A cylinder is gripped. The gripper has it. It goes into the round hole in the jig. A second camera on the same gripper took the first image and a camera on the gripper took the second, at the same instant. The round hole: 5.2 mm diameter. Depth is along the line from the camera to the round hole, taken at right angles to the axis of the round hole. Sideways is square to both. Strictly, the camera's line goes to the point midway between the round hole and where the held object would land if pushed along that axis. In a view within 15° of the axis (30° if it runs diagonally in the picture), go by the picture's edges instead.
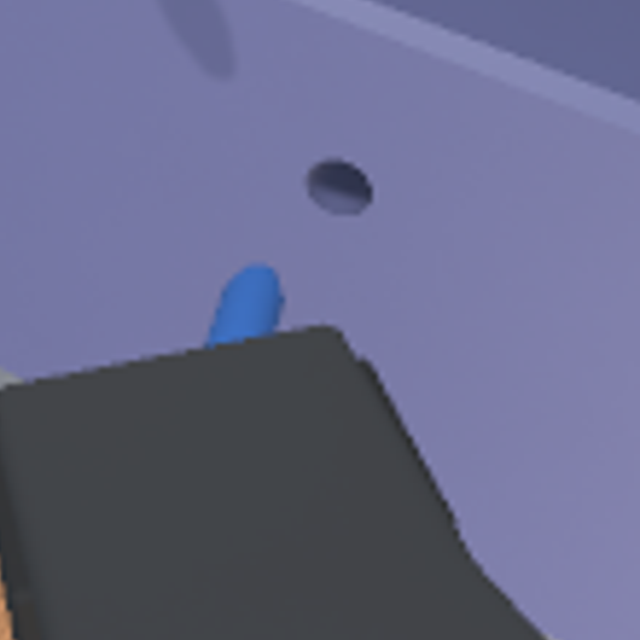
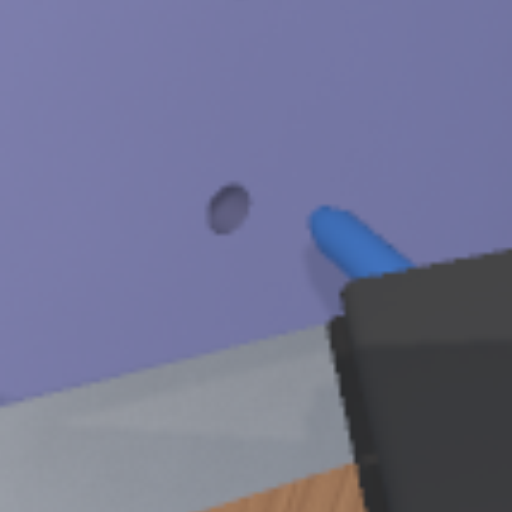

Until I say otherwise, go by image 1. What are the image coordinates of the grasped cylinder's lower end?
(259, 278)
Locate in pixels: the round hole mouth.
(338, 188)
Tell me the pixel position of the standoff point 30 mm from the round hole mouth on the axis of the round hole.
(195, 424)
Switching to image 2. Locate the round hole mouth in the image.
(228, 209)
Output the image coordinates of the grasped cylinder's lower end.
(321, 219)
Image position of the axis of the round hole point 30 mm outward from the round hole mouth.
(461, 339)
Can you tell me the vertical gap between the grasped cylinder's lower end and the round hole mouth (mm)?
10.6 mm
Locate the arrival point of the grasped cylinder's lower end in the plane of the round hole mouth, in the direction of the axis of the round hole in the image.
(247, 180)
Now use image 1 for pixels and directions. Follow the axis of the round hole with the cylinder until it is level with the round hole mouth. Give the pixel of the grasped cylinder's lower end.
(306, 203)
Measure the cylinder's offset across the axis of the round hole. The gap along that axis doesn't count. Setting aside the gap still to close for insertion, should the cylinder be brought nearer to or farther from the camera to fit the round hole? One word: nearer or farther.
nearer
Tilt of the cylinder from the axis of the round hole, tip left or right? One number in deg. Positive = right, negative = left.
-8
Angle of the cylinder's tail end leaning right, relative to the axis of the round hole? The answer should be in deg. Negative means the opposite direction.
+8
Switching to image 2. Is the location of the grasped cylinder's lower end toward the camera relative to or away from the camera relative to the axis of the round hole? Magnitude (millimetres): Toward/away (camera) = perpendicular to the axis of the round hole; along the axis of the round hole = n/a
away, 0.3 mm
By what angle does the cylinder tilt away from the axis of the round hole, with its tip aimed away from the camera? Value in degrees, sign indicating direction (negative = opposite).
+5
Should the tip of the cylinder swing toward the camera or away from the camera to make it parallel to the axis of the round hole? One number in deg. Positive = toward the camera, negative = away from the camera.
+5
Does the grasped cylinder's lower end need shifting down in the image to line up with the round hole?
yes
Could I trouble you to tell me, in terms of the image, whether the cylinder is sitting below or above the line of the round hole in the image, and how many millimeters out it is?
Above, 3.2 mm
